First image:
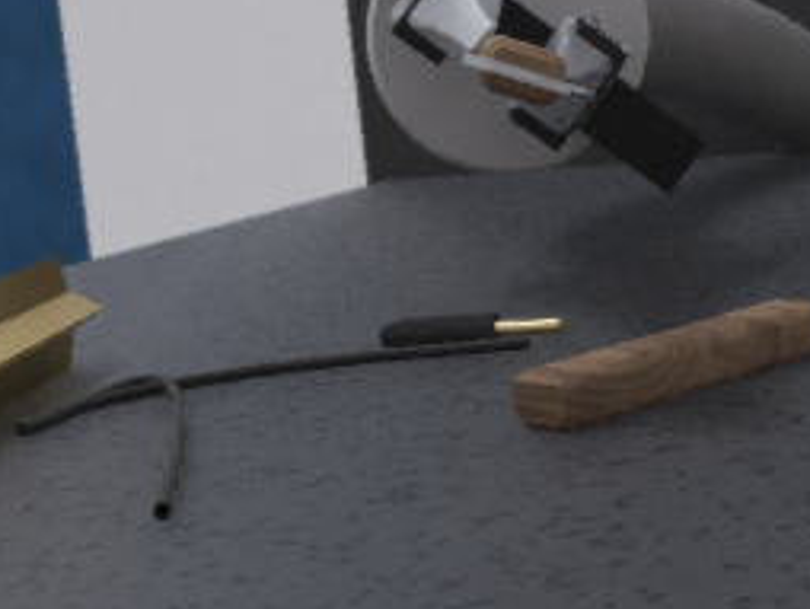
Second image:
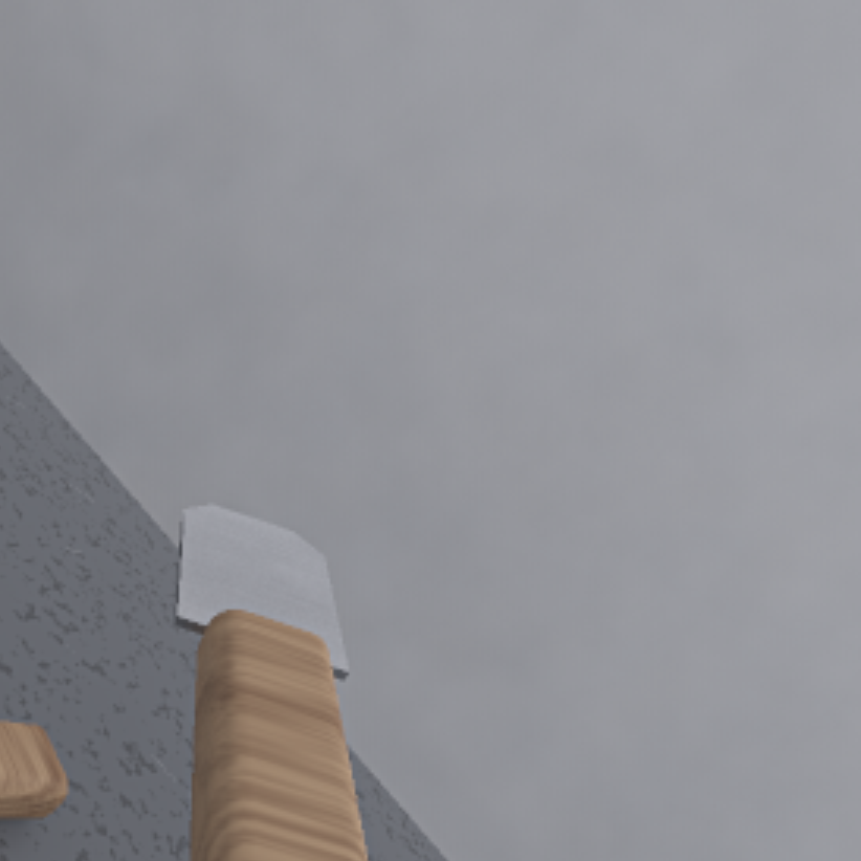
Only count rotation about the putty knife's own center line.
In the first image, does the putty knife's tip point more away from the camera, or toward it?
Toward
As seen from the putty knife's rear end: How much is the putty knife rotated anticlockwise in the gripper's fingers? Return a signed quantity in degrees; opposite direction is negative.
-19
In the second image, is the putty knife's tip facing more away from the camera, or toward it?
Away
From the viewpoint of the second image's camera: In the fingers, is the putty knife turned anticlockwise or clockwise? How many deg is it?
Clockwise, 19°
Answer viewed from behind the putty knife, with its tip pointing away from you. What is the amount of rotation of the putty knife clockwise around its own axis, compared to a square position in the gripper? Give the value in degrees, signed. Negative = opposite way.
19
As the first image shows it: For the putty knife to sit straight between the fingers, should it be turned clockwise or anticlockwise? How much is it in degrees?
Clockwise, 19°
